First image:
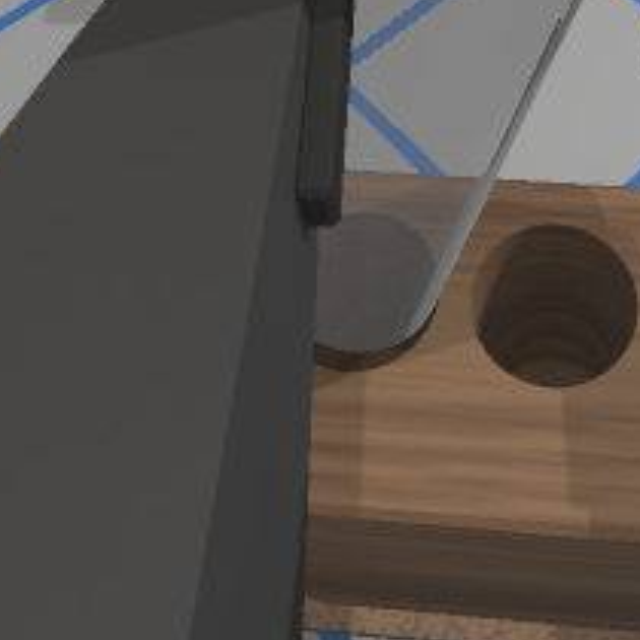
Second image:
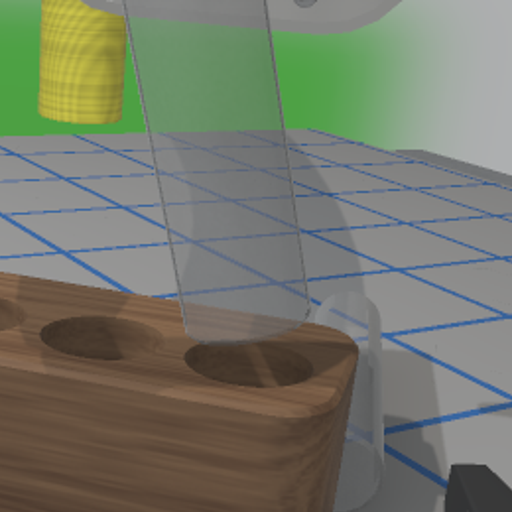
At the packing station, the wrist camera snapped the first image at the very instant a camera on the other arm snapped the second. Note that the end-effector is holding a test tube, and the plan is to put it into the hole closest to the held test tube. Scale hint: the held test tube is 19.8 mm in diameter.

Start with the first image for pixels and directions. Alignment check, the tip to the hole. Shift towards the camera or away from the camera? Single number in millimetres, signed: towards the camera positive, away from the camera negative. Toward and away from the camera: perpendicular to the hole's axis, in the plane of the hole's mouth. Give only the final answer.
-0.9
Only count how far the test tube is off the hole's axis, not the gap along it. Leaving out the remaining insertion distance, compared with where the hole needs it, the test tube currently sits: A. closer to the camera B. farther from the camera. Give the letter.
A
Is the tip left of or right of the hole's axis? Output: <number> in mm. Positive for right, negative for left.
0.5
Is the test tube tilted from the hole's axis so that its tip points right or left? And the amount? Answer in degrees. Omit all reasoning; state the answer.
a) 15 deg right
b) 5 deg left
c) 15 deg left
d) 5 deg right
c
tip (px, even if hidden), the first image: (357, 273)
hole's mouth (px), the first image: (357, 288)
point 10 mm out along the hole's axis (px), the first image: (347, 252)
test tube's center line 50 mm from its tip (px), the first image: (443, 29)
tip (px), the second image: (248, 325)
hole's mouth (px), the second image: (248, 362)
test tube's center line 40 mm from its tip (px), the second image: (203, 56)
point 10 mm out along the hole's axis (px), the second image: (255, 301)
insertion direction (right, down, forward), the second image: [-0.08, 0.89, 0.44]
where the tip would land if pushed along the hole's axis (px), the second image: (244, 360)
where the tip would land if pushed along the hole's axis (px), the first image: (363, 293)
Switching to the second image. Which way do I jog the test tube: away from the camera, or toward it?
toward
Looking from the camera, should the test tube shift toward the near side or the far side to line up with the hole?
Near side
